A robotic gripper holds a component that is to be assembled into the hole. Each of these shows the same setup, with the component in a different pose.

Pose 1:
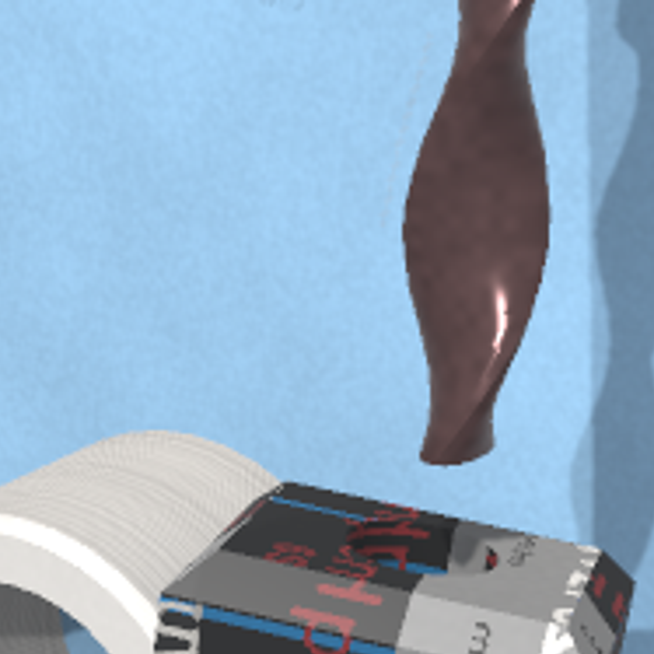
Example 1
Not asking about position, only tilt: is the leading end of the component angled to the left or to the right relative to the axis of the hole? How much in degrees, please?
Right, 5 deg
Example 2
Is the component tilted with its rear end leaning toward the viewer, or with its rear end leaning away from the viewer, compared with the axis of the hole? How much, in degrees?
0 deg
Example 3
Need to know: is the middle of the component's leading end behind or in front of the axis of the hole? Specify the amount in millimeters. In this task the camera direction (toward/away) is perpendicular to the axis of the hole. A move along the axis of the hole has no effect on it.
Behind, 2.9 mm
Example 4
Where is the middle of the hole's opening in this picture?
(421,547)
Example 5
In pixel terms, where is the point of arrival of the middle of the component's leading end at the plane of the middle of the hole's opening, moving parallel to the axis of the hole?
(442,533)
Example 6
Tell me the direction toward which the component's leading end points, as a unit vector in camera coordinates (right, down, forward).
[-0.06, 0.90, 0.44]

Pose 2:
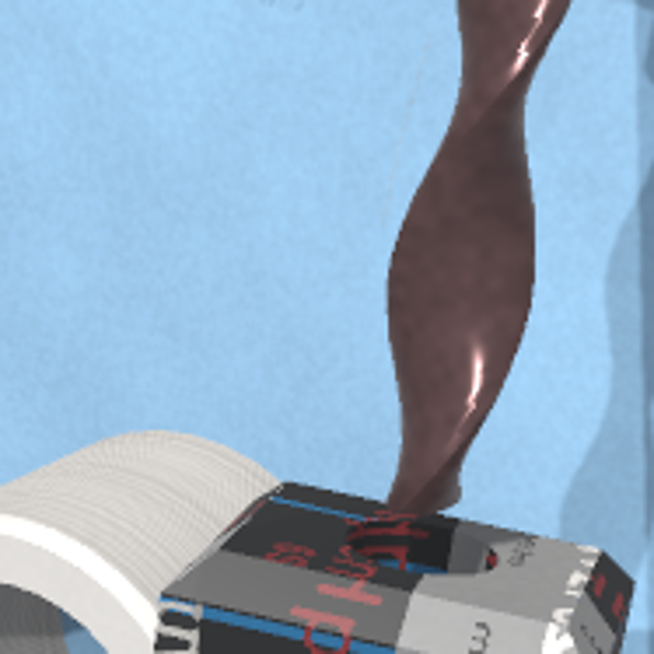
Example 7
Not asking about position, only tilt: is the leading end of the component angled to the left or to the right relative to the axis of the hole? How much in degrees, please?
0 deg
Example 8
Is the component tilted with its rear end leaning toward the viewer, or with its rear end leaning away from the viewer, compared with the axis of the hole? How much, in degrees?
0 deg
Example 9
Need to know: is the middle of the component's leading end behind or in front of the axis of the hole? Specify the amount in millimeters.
Behind, 2.0 mm
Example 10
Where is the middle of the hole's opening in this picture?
(421,547)
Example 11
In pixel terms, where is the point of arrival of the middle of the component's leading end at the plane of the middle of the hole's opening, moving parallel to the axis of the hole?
(417,534)
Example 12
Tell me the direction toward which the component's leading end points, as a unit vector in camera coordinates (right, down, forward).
[-0.15, 0.89, 0.44]

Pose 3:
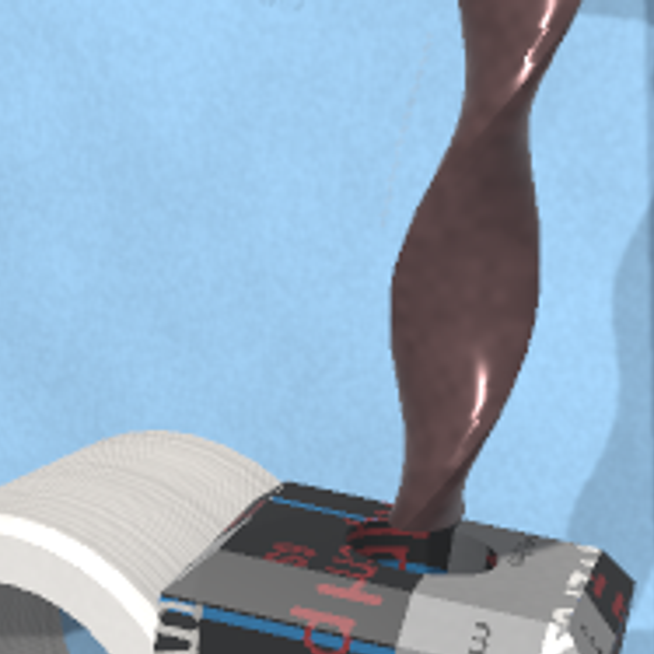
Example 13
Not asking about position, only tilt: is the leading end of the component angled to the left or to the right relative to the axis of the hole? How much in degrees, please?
0 deg
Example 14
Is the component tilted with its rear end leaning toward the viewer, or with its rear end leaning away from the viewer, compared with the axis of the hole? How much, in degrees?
0 deg
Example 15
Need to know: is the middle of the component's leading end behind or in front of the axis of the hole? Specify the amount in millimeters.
0.0 mm
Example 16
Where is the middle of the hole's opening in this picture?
(421,547)
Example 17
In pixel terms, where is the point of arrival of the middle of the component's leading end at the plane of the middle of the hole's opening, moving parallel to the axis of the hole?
(421,547)
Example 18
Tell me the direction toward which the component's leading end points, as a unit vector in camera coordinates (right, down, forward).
[-0.15, 0.89, 0.44]

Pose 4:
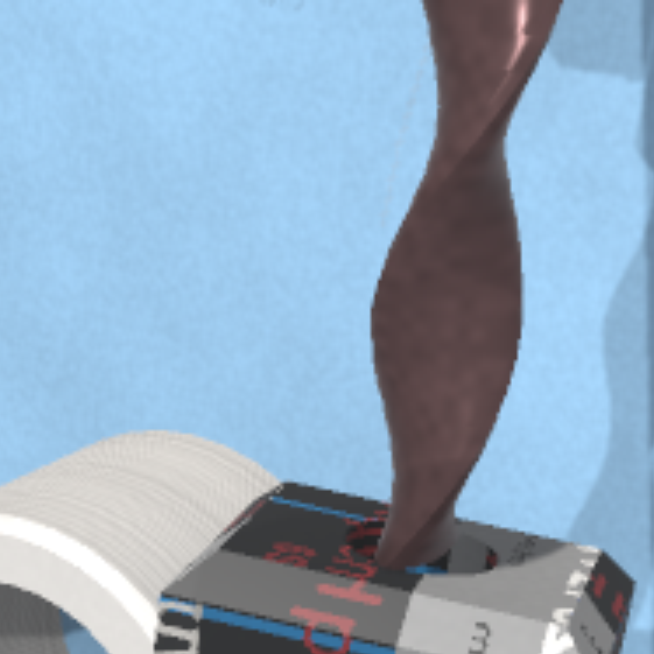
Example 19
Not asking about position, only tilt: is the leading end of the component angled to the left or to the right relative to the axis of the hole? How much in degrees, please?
Right, 2 deg
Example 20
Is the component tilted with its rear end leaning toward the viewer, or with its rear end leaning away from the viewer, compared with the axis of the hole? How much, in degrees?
Toward, 6 deg
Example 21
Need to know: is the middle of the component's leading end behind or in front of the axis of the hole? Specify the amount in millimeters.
In front, 1.3 mm
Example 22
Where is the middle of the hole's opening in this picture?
(421,547)
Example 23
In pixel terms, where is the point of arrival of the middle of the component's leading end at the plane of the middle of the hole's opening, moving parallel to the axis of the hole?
(415,554)
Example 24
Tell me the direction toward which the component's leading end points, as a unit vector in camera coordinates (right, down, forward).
[-0.11, 0.84, 0.52]
